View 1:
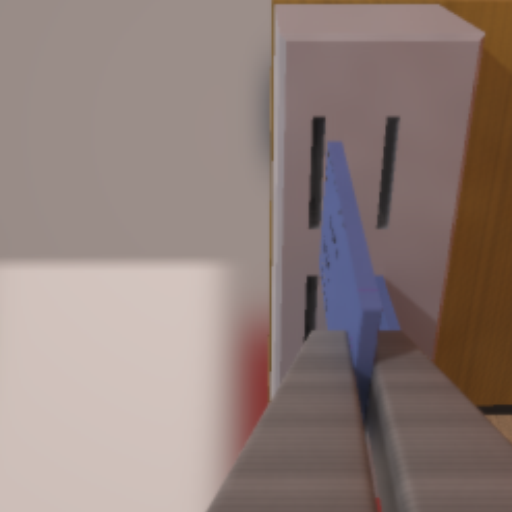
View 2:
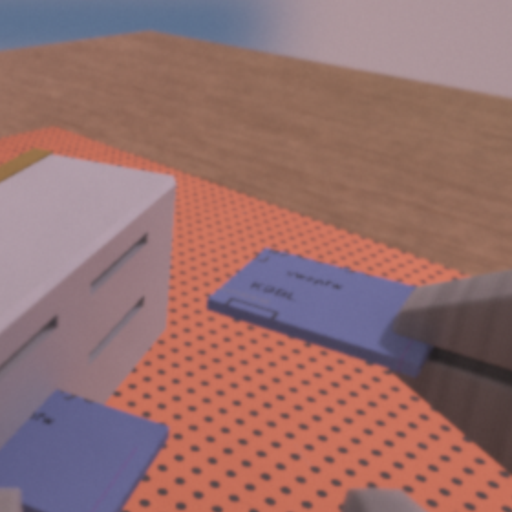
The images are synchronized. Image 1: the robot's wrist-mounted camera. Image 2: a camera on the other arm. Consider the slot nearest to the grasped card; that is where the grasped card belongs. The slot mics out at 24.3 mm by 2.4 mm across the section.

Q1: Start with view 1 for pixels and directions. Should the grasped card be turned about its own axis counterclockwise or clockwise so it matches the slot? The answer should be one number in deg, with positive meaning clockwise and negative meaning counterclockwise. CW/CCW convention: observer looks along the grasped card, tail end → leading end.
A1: 0
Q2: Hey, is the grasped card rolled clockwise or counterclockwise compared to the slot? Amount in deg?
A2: 0°
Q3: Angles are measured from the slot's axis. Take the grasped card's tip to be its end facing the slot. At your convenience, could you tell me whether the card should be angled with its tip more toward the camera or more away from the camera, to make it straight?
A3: Away
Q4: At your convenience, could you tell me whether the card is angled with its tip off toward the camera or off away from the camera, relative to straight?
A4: Toward
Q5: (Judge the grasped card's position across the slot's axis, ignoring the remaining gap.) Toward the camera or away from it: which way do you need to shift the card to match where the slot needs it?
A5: Away
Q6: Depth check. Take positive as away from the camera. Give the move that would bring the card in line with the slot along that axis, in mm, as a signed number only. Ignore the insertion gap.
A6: +4.6
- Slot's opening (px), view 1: (316, 175)
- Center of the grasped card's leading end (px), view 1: (329, 206)
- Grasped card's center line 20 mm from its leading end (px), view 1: (346, 303)
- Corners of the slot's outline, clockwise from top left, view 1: (312, 116), (325, 116), (320, 229), (308, 229)
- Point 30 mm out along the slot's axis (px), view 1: (336, 270)
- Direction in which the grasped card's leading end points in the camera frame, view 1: [0.00, -0.50, 0.87]
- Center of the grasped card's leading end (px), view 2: (237, 276)
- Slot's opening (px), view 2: (121, 261)
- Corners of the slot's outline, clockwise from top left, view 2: (90, 283), (147, 231), (147, 243), (90, 296)
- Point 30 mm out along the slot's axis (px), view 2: (291, 302)
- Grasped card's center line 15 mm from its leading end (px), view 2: (324, 301)
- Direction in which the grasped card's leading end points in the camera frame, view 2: [-0.80, -0.23, 0.55]
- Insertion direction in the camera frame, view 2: [-0.87, -0.19, 0.45]
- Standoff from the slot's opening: 19.8 mm
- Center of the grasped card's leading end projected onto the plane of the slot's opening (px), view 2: (131, 252)
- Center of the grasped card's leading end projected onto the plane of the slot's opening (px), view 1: (317, 153)
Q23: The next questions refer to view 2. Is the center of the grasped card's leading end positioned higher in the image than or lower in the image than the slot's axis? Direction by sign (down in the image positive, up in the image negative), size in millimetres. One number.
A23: -2.2
